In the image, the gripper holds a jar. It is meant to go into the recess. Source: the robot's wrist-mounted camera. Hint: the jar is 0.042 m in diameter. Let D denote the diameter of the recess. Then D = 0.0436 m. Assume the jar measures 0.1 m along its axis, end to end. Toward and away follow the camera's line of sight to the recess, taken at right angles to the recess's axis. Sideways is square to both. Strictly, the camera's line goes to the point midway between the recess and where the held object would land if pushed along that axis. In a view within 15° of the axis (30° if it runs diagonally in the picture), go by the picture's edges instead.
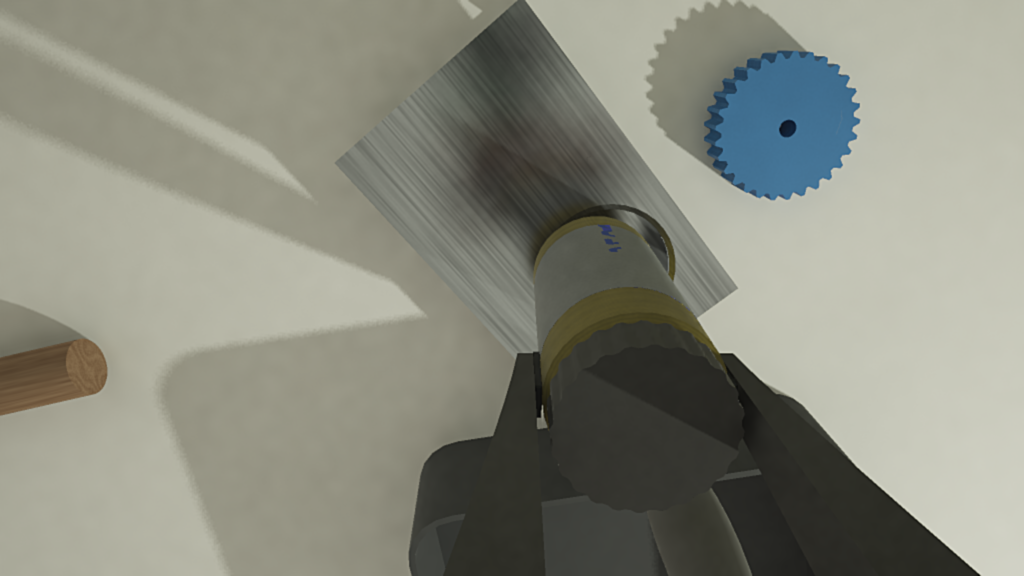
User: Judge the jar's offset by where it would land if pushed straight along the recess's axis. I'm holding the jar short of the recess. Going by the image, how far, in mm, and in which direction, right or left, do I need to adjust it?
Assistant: 5 mm, right
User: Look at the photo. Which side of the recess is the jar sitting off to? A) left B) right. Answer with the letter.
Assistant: A
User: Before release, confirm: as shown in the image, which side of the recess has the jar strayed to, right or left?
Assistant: Left
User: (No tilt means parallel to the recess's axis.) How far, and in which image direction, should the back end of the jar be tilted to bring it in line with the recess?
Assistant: 2° to the right
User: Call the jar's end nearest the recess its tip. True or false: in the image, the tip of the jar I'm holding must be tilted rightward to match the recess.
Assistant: False
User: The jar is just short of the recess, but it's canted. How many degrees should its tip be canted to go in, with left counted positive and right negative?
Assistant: +2°
